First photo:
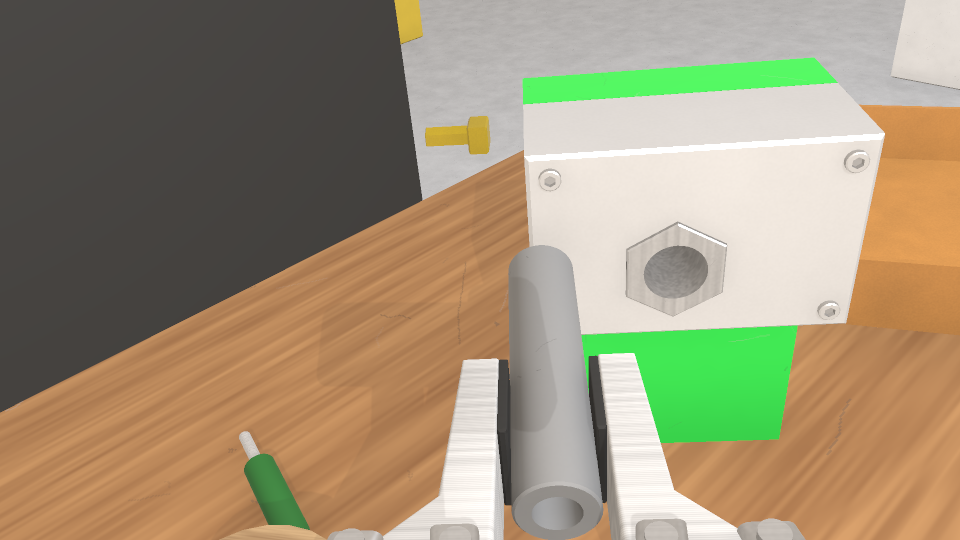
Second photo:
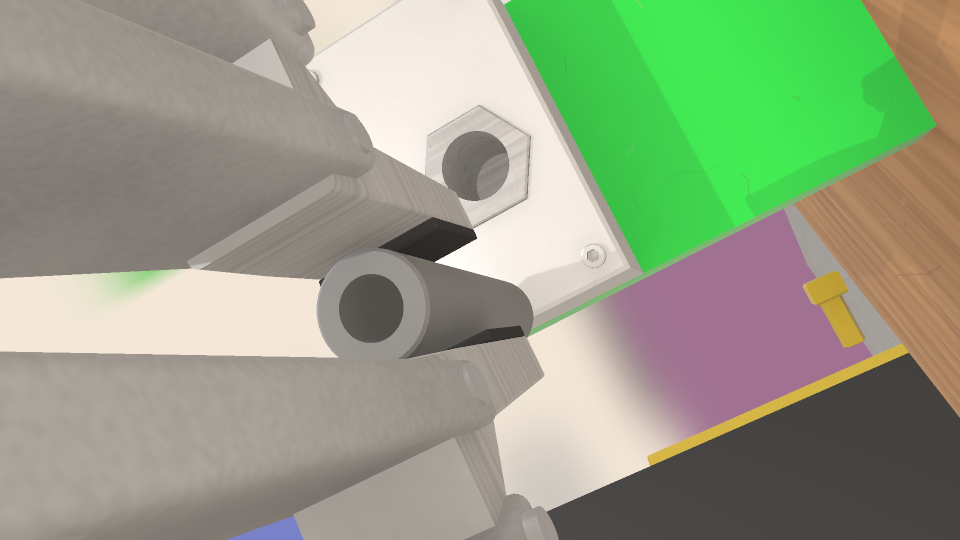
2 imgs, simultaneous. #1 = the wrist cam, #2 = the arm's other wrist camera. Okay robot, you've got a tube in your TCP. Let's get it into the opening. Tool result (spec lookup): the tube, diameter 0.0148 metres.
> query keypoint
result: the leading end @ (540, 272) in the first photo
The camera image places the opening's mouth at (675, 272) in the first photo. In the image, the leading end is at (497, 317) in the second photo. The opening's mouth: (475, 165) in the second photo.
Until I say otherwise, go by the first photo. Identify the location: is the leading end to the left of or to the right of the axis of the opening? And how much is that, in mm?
left, 30.6 mm
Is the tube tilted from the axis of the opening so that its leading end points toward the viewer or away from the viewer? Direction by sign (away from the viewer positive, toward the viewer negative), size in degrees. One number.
-3
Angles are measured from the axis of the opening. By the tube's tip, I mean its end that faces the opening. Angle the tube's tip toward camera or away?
away
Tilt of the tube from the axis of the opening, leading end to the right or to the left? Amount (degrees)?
0°
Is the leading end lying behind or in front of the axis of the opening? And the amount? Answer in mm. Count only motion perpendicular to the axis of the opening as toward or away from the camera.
in front, 12.6 mm
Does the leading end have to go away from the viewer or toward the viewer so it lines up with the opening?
away
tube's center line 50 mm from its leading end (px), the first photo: (552, 436)
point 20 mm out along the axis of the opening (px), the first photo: (690, 323)
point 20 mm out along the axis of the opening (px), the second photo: (445, 148)
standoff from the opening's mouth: 8.9 mm
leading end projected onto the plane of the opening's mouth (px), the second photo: (508, 316)
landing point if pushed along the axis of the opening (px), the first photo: (539, 251)
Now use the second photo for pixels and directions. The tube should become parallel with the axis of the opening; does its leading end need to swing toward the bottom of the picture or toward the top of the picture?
up
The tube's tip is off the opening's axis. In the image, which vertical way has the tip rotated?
Down
